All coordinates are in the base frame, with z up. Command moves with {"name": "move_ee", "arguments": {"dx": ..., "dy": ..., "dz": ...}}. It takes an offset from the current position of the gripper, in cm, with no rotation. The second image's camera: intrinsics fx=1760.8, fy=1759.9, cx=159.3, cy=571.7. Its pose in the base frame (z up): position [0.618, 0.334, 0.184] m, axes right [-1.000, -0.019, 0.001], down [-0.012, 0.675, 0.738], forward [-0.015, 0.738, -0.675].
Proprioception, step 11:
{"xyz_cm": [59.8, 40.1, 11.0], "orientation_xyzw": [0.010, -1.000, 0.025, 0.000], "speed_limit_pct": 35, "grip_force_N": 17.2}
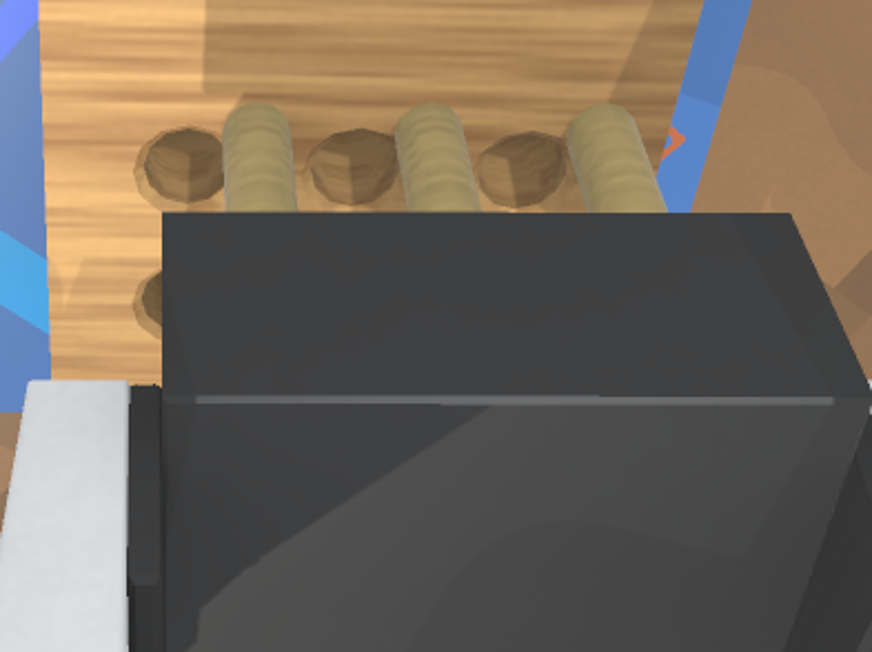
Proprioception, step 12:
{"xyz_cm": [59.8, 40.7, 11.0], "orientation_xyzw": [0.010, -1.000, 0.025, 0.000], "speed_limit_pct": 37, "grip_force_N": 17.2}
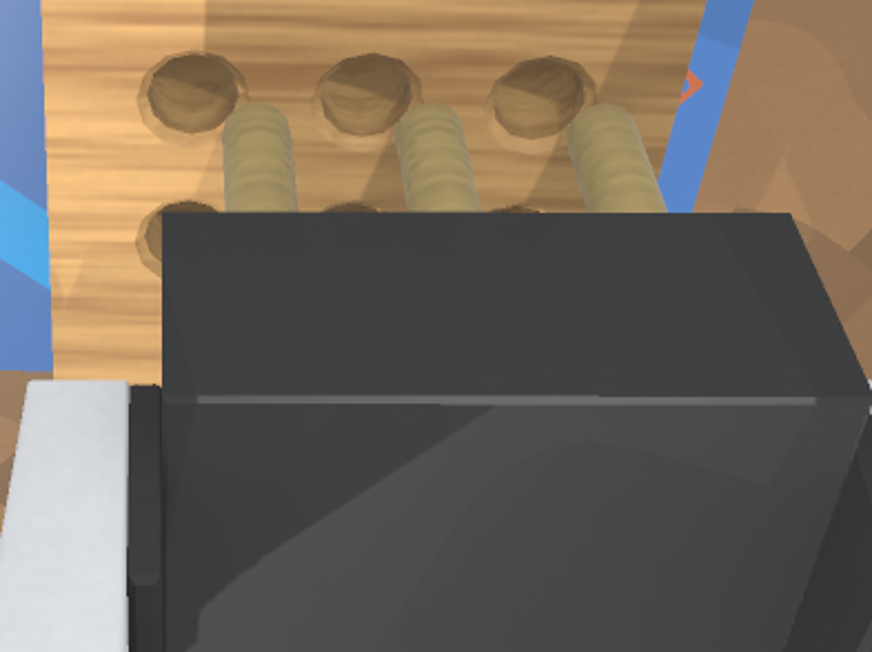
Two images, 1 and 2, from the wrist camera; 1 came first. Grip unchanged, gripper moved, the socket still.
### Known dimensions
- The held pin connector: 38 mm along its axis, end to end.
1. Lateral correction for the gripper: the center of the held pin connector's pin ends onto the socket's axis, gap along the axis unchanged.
{"name": "move_ee", "arguments": {"dx": 0.5, "dy": -0.2, "dz": 0.0}}

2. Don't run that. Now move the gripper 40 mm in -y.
{"name": "move_ee", "arguments": {"dx": 0.0, "dy": -4.0, "dz": 0.0}}

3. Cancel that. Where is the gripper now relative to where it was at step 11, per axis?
[0.0, 0.6, 0.0]
